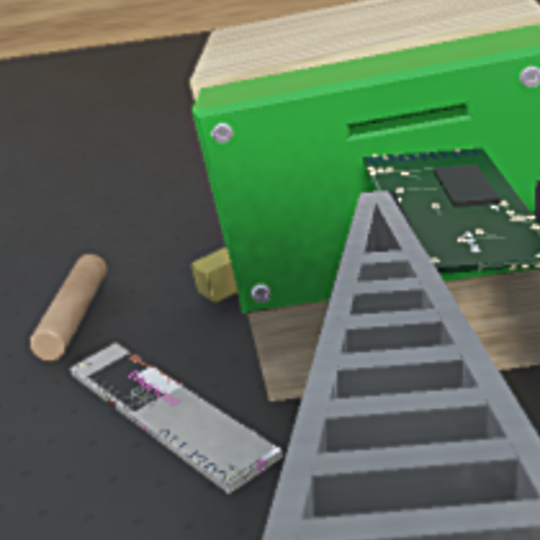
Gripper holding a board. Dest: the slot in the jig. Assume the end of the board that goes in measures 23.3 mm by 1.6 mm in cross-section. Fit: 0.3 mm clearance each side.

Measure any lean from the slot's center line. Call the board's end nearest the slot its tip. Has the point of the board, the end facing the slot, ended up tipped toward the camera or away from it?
Toward the camera
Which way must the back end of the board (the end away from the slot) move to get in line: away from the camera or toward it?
Toward it
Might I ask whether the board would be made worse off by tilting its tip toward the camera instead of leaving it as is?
Yes
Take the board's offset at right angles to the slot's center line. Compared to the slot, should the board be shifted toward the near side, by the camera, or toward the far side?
Toward the near side, 4 mm.
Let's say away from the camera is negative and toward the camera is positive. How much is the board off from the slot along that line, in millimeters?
-4 mm
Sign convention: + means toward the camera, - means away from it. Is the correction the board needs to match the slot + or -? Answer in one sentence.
The correction is +.
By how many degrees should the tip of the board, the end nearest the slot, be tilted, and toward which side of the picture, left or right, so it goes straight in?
7° to the right
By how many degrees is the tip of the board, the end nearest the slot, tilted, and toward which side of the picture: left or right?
7° to the left
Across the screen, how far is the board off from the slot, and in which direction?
1 mm to the right
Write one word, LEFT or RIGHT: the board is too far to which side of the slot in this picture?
RIGHT
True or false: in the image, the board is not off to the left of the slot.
True
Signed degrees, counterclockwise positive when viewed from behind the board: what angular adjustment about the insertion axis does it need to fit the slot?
+9
